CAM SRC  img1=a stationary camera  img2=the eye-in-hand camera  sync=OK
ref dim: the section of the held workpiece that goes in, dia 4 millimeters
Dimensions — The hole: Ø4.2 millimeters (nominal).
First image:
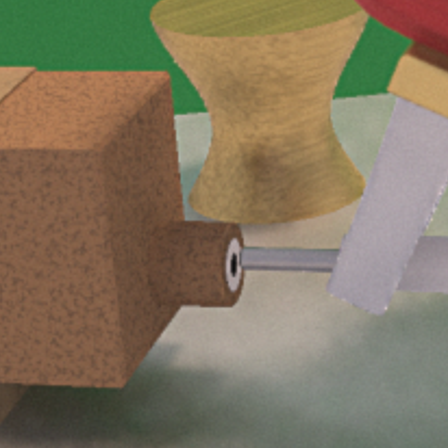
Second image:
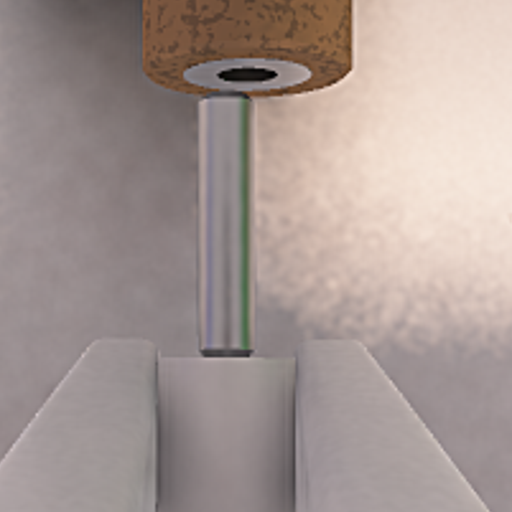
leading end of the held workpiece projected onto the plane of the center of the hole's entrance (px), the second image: [226, 68]
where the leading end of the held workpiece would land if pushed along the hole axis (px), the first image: [230, 258]
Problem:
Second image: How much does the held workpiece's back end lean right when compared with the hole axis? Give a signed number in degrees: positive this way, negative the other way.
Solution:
0
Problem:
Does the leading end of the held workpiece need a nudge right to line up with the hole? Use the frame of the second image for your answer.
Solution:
yes
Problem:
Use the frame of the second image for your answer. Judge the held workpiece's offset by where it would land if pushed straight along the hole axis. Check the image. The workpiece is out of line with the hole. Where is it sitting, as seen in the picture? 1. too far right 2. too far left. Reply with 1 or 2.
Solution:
2
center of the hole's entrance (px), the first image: [233, 264]
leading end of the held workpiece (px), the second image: [226, 95]
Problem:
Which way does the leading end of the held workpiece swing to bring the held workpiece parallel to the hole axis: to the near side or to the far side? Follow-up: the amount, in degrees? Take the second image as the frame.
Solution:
0°
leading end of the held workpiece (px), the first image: [241, 258]
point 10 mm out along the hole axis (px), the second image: [247, 216]
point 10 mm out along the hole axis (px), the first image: [290, 266]
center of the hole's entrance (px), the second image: [247, 74]
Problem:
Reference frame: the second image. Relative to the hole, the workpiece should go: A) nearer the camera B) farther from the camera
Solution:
B
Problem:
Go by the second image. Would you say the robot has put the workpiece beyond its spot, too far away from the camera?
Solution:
No
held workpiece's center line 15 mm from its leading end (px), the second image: [226, 314]
